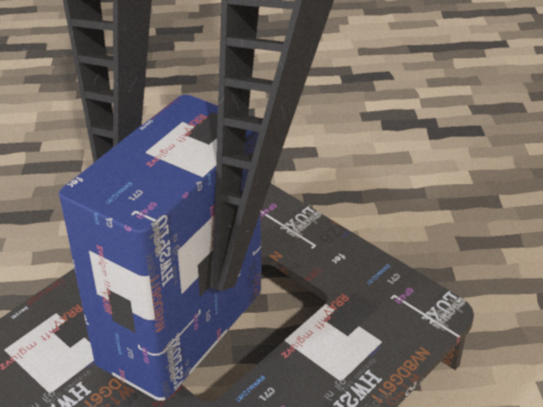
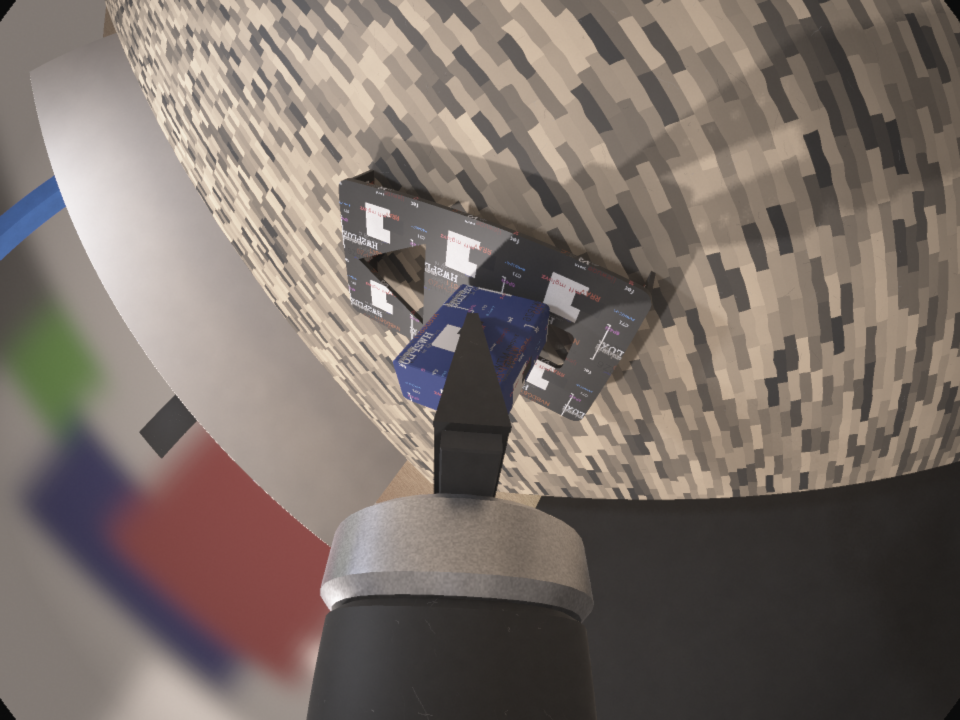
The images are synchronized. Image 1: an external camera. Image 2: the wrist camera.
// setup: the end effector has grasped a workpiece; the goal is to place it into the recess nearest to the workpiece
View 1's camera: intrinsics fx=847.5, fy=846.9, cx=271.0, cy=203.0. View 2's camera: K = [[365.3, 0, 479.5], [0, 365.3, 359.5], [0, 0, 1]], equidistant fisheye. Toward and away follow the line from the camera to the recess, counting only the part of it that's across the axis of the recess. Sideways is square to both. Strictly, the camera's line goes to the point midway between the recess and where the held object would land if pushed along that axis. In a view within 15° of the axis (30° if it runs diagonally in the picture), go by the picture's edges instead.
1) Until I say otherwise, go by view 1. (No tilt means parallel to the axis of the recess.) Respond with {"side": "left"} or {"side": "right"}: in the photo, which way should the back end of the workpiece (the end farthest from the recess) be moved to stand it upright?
{"side": "left"}
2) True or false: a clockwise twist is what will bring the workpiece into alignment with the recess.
True
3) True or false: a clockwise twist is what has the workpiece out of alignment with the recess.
False
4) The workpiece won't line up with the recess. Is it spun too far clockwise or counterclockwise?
It's spun 11° too far counterclockwise.
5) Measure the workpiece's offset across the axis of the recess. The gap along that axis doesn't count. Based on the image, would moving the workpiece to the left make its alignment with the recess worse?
Yes
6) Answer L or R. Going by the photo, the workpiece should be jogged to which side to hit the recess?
R
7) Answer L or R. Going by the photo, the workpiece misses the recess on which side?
L
